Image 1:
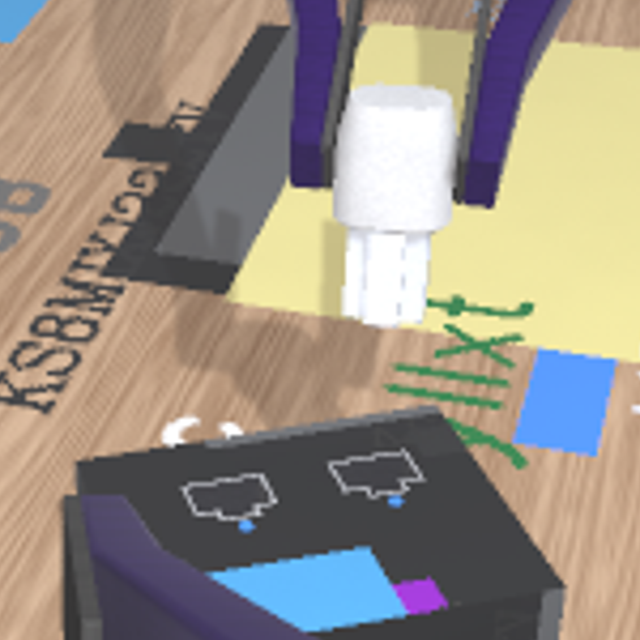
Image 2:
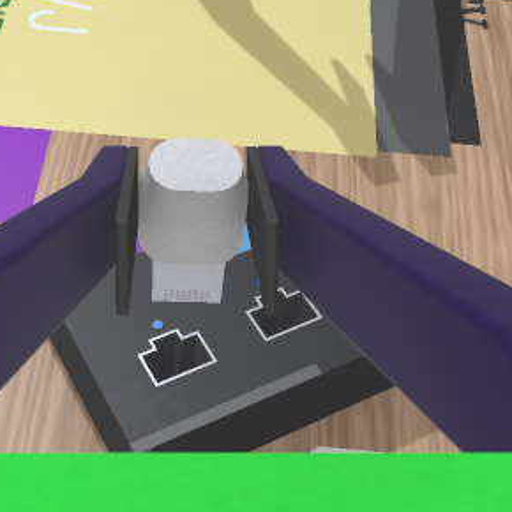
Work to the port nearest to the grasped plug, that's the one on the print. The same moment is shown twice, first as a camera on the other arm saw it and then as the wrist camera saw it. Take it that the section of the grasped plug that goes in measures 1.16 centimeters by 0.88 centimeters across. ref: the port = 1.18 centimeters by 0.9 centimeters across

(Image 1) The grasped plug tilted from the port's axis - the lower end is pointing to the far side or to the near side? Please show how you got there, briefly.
If it were straight, the grasped plug would be seen about 59° from end-on
It's seen about 65° from end-on
Its tail end leans 65 - 59 = 6° to the far side, so its lower end points to the near side
=> Near side

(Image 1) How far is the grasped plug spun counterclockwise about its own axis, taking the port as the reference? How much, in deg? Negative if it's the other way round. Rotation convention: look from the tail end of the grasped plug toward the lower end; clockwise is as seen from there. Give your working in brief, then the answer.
Across its lower end, its midline runs from [345, 308] to [424, 315]
Matched to the port, that would run from [347, 315] to [421, 307]
So it's rolled about 27° clockwise
=> -27

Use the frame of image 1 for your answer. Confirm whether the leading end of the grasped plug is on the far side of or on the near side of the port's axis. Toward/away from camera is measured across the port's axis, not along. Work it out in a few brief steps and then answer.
Image 1: lower end at [384, 311], port at [375, 471]
Image 2: lower end at [186, 286], port at [177, 358]
Let g be the gap along the axis, d the offset away from image 1's camera, and s the offset to the right in image 1
s ≈ -0.5 mm
In image 1 it looks 23.8 mm out along the axis: 0.81 g + 0.58 d = 23.8
In image 2 it looks 12.2 mm out along the axis: 0.58 g - 0.81 d - 0.08 s = 12.2
Solving: g = 26.5 mm, d = 4.0 mm
=> Far side

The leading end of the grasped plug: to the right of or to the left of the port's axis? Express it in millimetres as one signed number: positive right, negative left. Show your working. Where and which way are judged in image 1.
Lower end at [384, 311], port at [375, 471]
Gap along the axis ≈ 26.4 mm
Pushed straight in, it lands at [373, 456]
Its miss has a component of 3.4 px left
Scale that way ≈ 6.55 px/mm
Offset = 3.4 / 6.55 = 0.5 mm
=> -0.5
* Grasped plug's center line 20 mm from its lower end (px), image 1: [393, 185]
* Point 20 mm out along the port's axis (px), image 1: [384, 362]
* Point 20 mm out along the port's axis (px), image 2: [180, 291]
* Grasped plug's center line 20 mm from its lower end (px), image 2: [191, 217]
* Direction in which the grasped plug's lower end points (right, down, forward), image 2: [-0.04, 0.66, 0.75]
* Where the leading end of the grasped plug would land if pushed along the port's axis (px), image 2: [181, 375]
